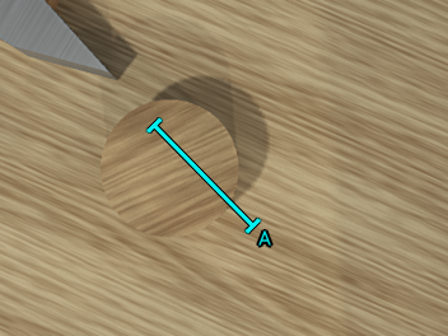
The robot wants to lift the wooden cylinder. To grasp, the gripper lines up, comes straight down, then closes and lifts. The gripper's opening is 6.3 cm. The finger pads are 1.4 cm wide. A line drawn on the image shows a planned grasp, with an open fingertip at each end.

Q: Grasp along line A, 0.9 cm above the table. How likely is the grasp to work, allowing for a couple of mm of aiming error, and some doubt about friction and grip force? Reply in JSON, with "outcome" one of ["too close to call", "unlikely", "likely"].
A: {"outcome": "unlikely"}
